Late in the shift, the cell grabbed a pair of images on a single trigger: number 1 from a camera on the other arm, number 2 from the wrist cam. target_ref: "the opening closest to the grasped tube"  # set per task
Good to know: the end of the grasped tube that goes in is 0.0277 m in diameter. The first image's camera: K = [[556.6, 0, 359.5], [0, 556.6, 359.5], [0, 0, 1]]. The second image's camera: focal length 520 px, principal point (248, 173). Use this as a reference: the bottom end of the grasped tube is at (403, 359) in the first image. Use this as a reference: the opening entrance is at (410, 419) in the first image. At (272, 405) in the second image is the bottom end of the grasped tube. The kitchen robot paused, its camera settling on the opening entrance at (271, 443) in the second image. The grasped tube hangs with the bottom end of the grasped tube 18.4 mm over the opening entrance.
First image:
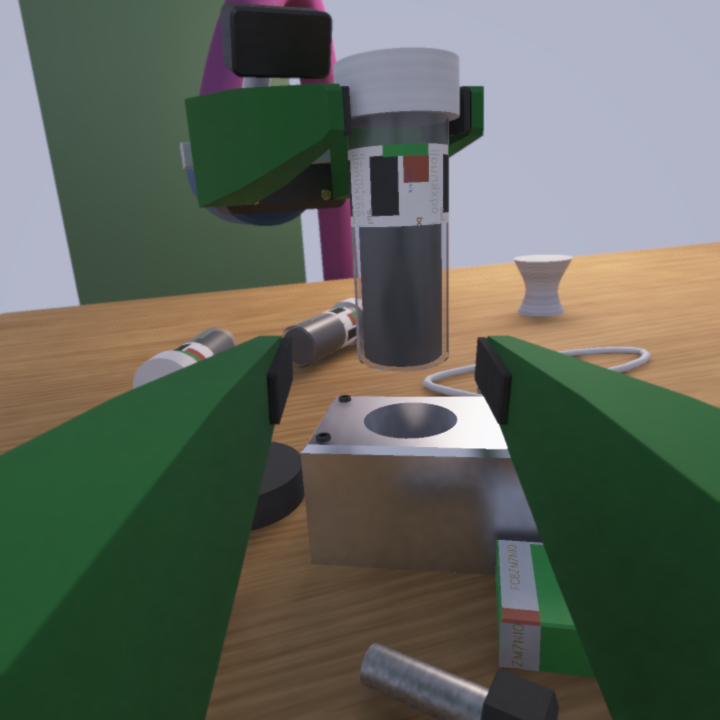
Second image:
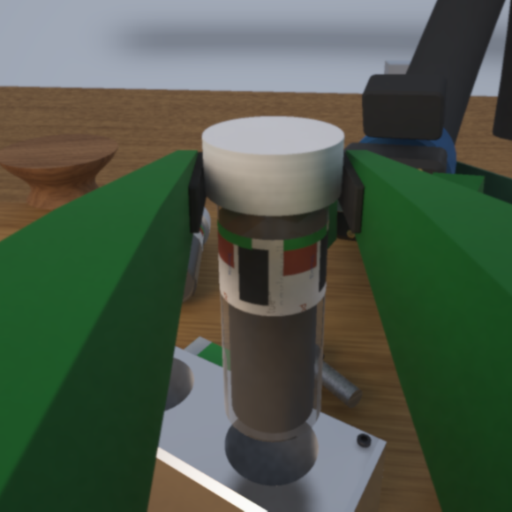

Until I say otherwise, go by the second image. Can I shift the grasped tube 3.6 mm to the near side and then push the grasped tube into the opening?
No. That move goes the wrong way. Move the grasped tube 3.6 mm to the far side. Then push it straight in.

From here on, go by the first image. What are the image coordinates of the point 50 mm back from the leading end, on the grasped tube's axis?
(399, 188)

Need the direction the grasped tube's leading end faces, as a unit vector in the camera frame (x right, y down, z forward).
[0.04, 0.96, 0.28]

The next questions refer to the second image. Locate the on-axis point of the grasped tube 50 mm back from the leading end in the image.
(272, 251)

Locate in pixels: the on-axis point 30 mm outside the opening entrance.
(272, 363)

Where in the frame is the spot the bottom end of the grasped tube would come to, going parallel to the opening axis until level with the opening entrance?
(271, 453)

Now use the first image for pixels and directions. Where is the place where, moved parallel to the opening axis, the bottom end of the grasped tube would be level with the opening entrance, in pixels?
(405, 415)
